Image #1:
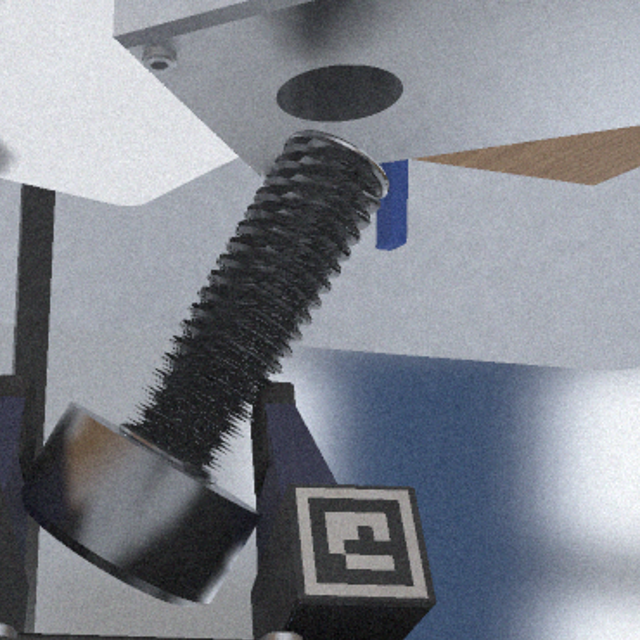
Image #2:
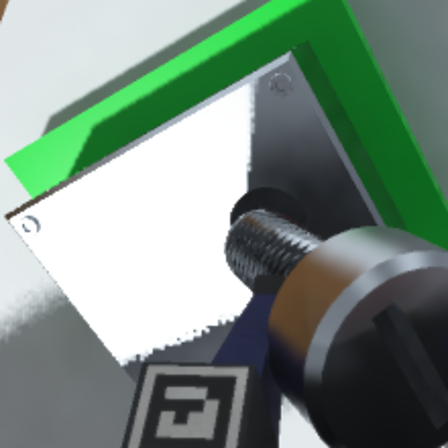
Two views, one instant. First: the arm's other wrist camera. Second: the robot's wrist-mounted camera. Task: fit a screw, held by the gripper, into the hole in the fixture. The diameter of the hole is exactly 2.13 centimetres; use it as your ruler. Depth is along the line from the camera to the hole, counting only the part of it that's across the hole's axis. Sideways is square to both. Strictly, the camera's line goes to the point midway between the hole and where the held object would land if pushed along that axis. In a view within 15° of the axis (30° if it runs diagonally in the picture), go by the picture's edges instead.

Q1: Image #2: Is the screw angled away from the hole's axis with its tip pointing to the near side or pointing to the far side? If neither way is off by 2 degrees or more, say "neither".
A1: far side

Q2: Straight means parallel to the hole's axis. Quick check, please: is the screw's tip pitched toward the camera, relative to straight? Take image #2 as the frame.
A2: No

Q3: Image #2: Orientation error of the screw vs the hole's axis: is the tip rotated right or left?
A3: left

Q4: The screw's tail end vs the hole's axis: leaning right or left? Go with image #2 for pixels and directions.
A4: right
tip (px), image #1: (339, 162)
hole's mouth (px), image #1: (338, 95)
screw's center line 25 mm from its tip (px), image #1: (265, 289)
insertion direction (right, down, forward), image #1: [0.04, -1.00, 0.06]
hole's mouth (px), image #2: (269, 226)
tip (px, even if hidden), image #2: (260, 246)
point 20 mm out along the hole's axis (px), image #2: (256, 252)
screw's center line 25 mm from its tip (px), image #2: (297, 274)
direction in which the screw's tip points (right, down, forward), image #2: [-0.47, -0.33, 0.82]
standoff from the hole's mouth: 12.4 mm
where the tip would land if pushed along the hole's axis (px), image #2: (268, 230)
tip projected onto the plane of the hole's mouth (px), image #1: (341, 92)
